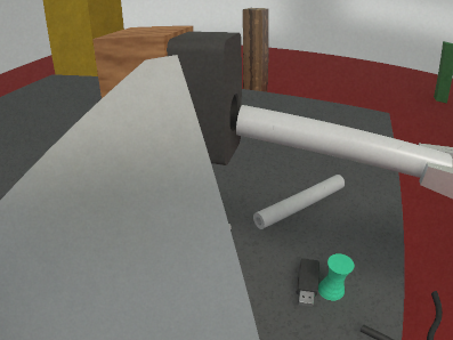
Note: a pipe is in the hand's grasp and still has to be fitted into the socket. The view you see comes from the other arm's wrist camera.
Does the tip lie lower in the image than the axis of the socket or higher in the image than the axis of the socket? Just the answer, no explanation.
Lower
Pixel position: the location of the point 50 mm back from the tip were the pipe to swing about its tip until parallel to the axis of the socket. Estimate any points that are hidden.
(327, 131)
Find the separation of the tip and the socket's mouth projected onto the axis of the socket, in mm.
2 mm
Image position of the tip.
(239, 120)
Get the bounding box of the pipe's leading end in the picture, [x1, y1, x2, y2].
[236, 104, 243, 135]
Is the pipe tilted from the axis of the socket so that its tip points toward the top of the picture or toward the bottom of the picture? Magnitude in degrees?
Up, 4°
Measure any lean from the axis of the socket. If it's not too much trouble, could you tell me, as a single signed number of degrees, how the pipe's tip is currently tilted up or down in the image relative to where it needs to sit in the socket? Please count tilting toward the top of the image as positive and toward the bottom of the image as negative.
+4°
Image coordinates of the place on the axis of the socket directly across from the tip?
(238, 112)
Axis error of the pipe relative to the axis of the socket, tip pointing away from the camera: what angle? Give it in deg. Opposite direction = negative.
-3
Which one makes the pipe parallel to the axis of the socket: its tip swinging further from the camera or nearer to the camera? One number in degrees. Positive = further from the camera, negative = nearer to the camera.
3
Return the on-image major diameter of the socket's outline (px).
34 px
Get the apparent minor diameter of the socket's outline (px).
8 px
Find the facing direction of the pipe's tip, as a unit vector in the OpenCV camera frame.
[-0.92, -0.22, 0.32]
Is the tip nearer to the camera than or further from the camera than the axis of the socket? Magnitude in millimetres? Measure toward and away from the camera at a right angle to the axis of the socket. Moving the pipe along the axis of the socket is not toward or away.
Hard to tell from this view: somewhere between 3 mm further and 15 mm further. I'd look again from closer, or from another side.
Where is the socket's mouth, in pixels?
(234, 112)
